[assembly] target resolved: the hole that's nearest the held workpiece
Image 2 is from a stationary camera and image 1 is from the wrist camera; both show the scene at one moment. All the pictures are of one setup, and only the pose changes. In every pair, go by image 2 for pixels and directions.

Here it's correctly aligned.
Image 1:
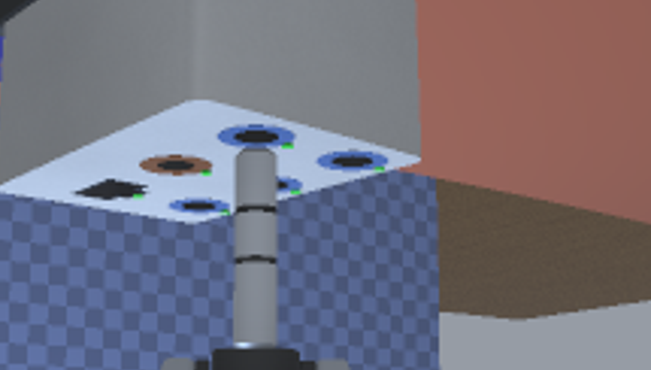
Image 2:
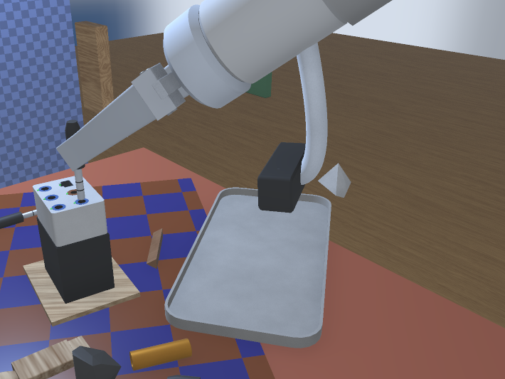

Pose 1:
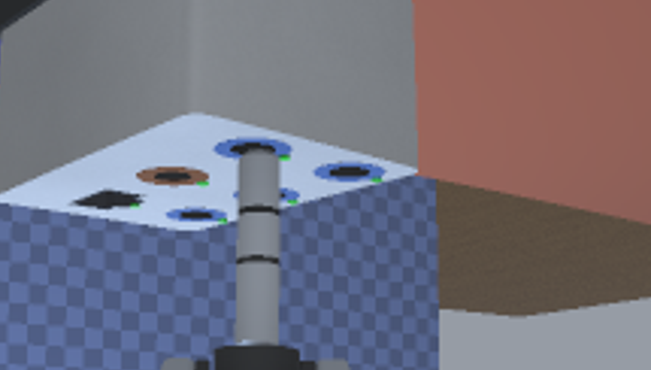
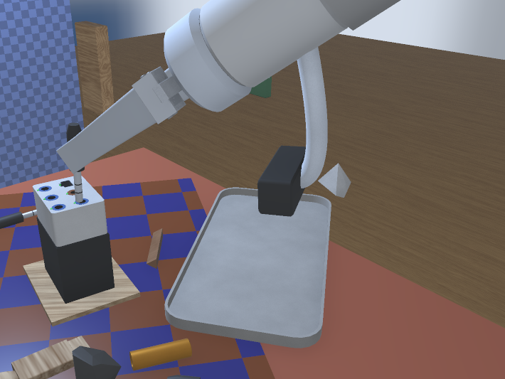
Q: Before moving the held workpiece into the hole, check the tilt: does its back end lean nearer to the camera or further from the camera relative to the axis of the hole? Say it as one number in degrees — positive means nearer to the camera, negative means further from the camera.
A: 1
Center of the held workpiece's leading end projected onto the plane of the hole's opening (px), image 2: (79, 201)

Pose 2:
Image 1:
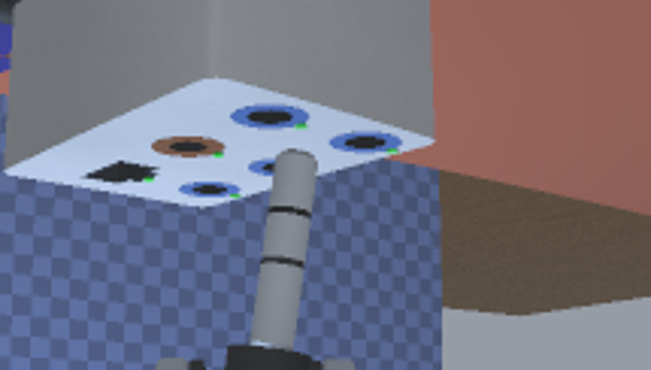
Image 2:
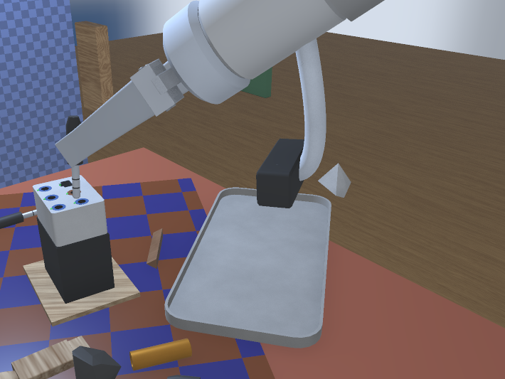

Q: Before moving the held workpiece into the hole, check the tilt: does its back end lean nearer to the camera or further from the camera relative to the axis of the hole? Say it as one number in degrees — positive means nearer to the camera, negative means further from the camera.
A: -6
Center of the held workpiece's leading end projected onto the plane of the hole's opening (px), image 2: (77, 203)

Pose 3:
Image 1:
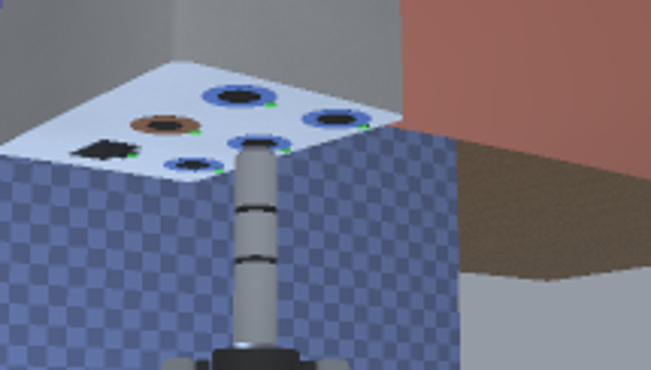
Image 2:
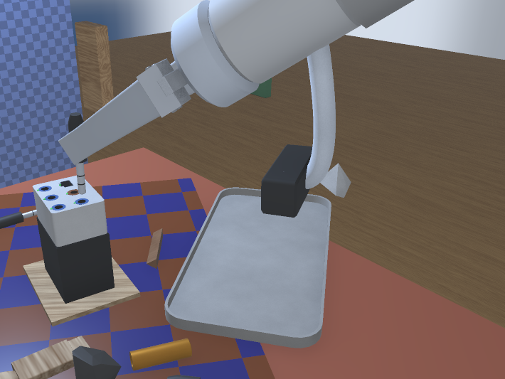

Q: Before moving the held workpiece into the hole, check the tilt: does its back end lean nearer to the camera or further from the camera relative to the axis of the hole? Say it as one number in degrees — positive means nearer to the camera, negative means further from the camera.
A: 1
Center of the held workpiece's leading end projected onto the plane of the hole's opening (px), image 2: (83, 203)

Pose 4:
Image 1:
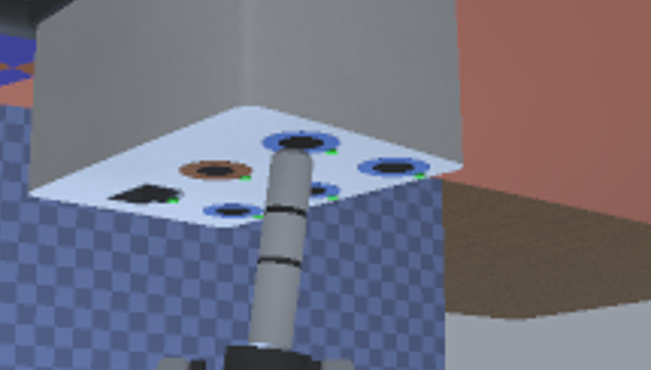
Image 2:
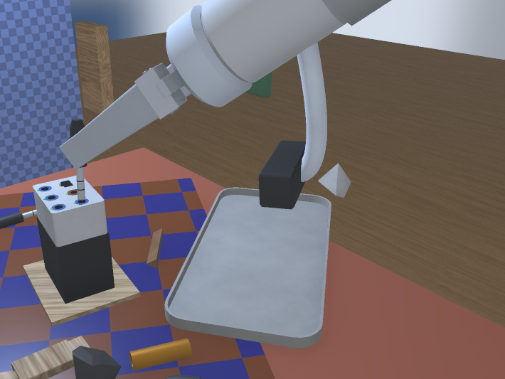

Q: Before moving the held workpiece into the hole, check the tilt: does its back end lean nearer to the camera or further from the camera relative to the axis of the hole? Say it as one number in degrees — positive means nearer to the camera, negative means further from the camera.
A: -6
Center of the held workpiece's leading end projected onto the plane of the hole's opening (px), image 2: (81, 200)

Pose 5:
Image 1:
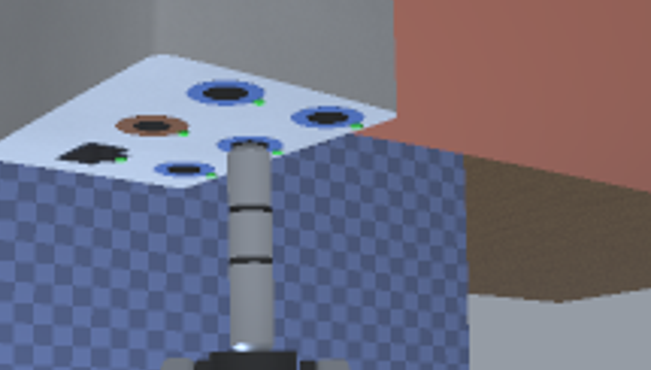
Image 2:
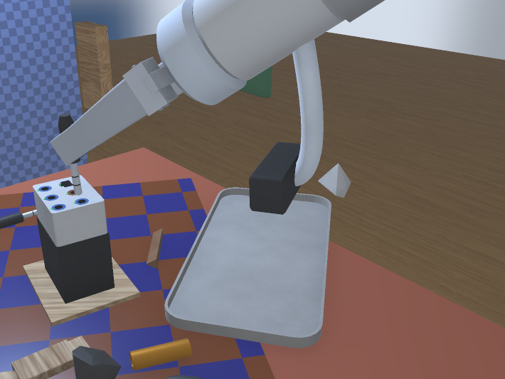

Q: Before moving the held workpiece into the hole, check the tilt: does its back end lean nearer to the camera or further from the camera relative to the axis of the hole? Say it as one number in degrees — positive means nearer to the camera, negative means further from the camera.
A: -1
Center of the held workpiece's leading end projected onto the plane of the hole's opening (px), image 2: (79, 203)
